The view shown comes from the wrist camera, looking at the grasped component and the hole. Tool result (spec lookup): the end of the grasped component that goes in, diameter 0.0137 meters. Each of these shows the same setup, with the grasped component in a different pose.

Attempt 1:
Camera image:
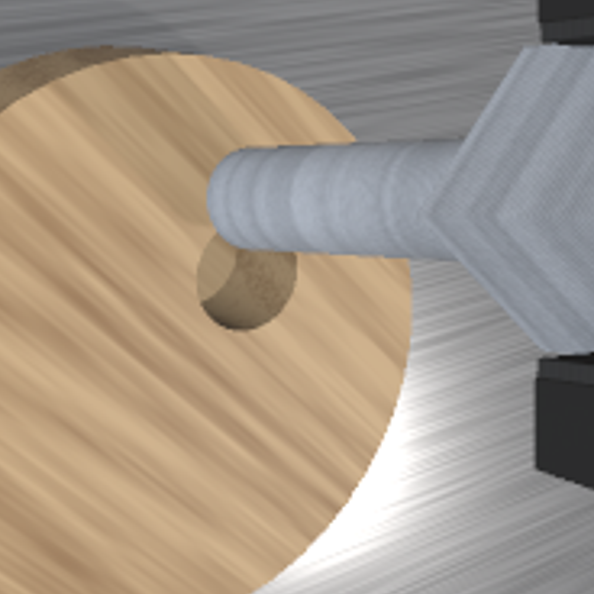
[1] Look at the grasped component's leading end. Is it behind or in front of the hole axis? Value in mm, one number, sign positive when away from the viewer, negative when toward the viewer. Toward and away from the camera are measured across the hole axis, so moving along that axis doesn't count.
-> -6.4
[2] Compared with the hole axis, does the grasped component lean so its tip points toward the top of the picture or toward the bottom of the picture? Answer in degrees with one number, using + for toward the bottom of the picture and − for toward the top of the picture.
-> 8
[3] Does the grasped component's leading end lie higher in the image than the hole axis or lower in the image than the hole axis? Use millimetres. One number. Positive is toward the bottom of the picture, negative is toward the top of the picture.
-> -9.7
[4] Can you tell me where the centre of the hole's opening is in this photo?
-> [248, 274]
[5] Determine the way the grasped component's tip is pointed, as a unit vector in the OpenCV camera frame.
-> [-0.67, -0.02, 0.74]
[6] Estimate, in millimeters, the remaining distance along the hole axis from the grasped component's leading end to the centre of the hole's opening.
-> 2.9 mm

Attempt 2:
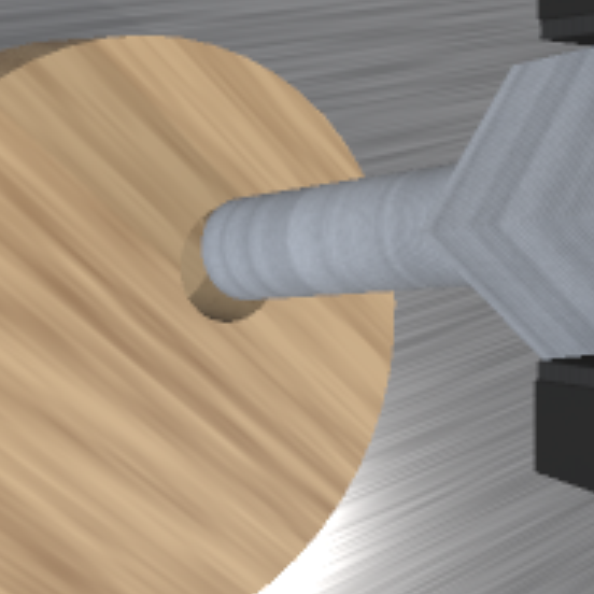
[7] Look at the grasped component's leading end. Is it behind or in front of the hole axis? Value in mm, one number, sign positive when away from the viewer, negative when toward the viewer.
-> -0.7
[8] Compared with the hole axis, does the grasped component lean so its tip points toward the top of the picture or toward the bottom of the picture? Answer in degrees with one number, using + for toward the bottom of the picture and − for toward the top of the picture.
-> 8
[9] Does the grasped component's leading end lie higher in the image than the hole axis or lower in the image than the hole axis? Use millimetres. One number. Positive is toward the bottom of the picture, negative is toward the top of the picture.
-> -2.0
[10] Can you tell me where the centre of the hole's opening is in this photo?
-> [231, 263]
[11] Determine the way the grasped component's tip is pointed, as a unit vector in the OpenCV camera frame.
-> [-0.68, 0.07, 0.73]
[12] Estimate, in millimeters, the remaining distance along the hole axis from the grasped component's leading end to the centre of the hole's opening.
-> 1.8 mm

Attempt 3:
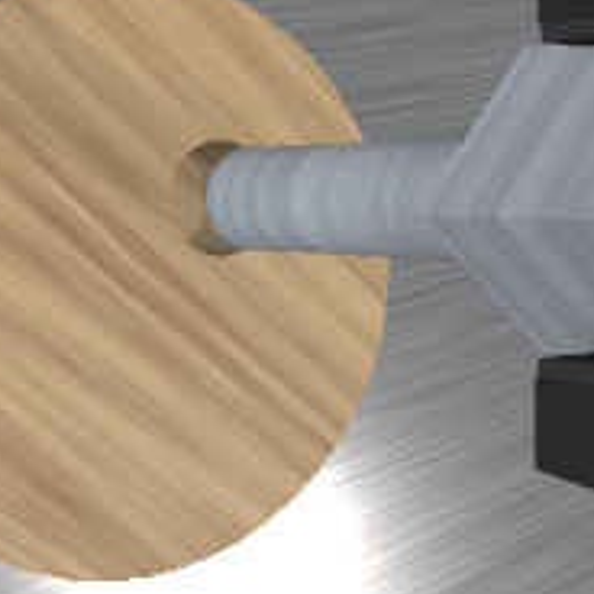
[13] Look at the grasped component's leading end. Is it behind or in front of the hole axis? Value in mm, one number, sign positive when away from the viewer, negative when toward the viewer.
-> 0.0
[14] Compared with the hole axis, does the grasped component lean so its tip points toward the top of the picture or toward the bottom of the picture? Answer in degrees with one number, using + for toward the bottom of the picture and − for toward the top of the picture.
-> 0
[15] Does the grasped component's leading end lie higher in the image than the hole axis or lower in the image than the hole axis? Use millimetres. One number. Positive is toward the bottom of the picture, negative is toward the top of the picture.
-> 0.0
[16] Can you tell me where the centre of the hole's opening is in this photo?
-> [222, 198]
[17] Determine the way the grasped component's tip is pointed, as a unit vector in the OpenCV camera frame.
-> [-0.67, -0.02, 0.74]
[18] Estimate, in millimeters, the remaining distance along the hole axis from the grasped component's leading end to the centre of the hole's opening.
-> 5.3 mm

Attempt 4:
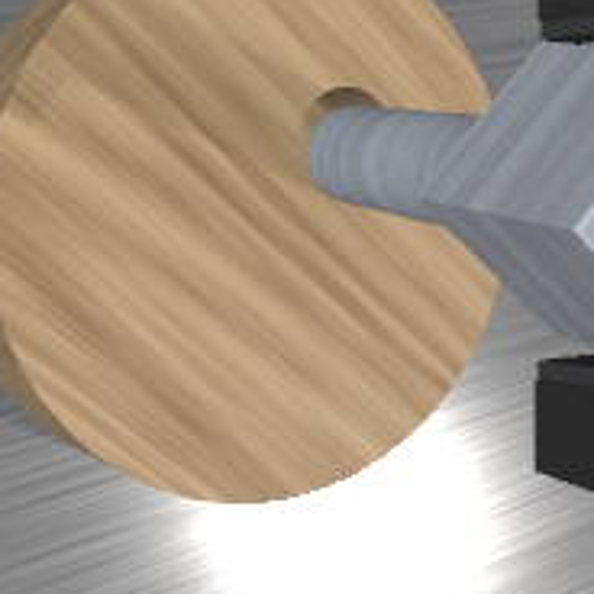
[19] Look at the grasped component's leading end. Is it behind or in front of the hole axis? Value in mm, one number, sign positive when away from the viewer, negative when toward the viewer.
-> -1.2
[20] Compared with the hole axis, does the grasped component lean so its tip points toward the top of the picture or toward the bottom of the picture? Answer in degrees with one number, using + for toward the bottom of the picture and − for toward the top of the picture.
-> -3
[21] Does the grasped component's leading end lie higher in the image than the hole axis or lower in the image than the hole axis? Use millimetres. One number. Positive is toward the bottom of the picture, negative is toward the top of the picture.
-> 1.5
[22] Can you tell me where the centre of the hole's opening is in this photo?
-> [347, 143]
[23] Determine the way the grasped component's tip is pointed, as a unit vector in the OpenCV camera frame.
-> [-0.46, -0.11, 0.88]
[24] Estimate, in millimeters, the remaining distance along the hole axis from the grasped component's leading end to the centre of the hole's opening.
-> 2.1 mm
